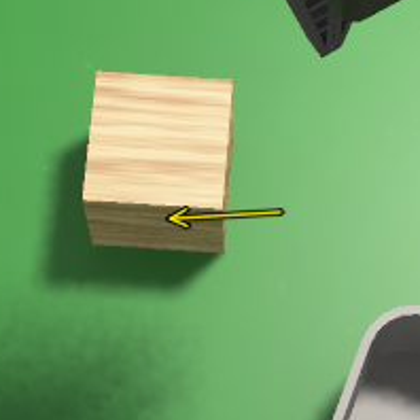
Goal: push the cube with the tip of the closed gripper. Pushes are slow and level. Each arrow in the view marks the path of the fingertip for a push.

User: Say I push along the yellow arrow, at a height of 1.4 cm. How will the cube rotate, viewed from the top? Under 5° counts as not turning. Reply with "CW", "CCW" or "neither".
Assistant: CW
